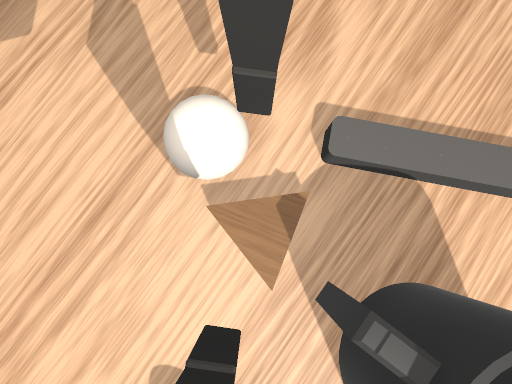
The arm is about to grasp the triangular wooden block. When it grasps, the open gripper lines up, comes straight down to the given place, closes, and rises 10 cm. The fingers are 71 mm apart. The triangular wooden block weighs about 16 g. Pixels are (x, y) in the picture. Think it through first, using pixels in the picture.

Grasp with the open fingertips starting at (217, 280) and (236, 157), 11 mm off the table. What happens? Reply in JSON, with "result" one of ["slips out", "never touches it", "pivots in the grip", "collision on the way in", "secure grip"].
Way in: a finger hits the dome at (227, 142).
Answer: {"result": "collision on the way in"}
